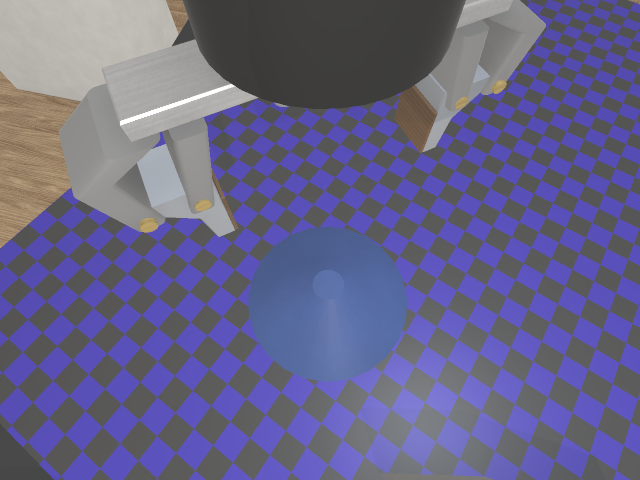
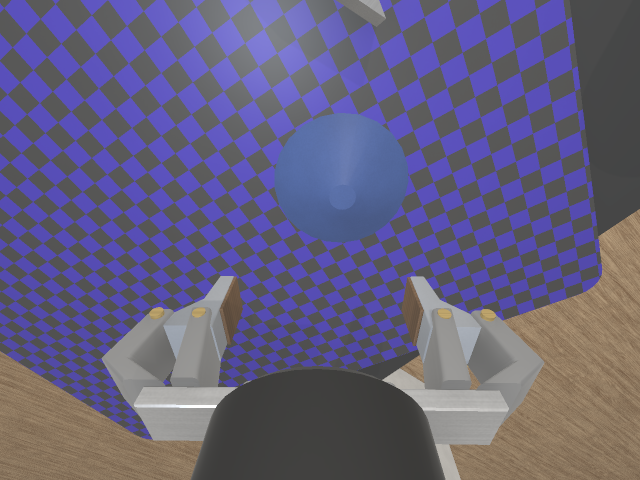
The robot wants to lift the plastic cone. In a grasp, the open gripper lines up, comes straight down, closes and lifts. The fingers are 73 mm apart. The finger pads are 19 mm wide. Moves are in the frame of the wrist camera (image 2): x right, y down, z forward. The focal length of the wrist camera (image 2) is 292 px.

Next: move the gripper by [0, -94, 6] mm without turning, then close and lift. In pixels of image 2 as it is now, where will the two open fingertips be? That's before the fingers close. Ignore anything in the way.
[243, 90] and [400, 89]

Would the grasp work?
No

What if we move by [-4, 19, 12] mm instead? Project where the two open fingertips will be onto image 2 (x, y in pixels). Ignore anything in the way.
[239, 327] and [389, 328]

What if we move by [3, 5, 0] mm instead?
[246, 304] and [410, 305]

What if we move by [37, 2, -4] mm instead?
[322, 298] and [492, 299]

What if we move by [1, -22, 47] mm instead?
[263, 242] and [383, 242]

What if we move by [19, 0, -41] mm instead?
[267, 317] and [506, 318]

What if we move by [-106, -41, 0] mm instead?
[3, 201] and [164, 201]

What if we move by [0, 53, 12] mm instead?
[247, 396] and [397, 398]

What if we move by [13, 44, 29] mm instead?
[279, 363] and [413, 365]
